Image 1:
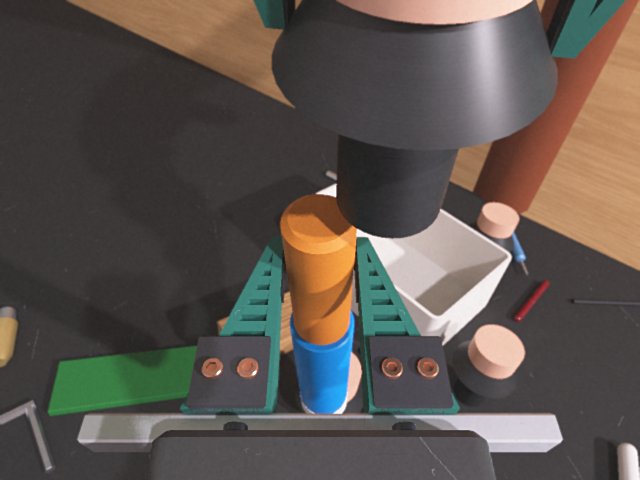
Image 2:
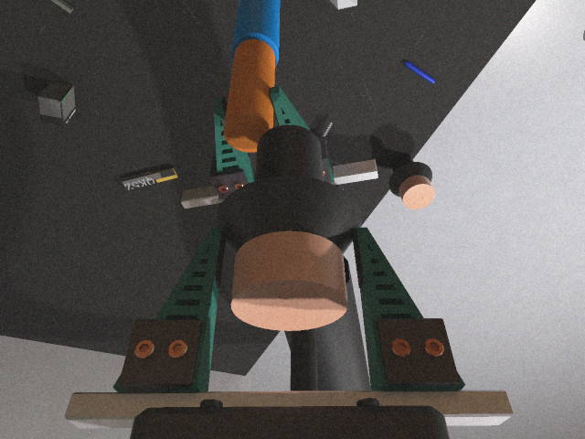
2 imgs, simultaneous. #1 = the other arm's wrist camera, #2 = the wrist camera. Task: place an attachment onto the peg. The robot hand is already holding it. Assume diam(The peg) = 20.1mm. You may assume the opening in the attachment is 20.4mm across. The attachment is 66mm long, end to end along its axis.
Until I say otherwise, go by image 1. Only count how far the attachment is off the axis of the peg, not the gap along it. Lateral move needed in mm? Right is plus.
-16.7 mm

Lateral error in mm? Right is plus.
16.7 mm
